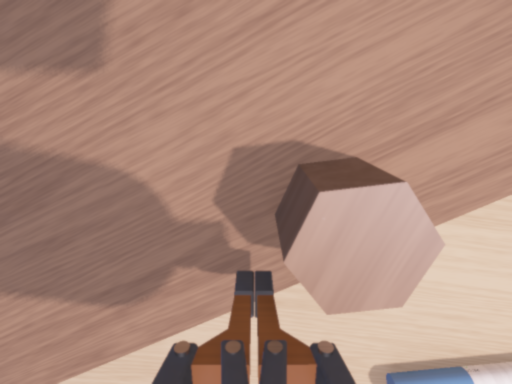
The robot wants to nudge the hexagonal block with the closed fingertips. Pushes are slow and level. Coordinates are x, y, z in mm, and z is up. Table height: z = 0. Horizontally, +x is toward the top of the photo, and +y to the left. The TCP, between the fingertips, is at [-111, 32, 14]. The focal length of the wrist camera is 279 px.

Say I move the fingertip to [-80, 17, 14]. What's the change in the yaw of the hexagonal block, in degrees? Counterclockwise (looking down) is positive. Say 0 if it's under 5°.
-21

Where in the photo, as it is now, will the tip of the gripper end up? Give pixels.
[290, 216]

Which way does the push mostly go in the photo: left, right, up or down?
up

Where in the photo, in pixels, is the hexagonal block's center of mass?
[343, 226]
